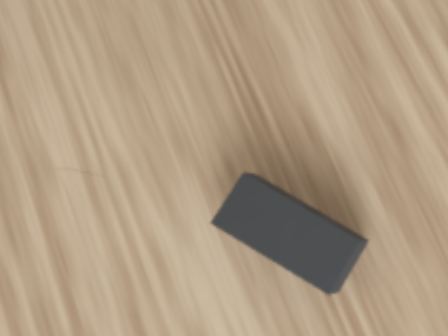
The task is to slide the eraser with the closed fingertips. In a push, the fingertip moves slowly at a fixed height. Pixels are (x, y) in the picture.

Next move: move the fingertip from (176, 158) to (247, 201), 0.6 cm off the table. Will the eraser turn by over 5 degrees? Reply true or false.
false
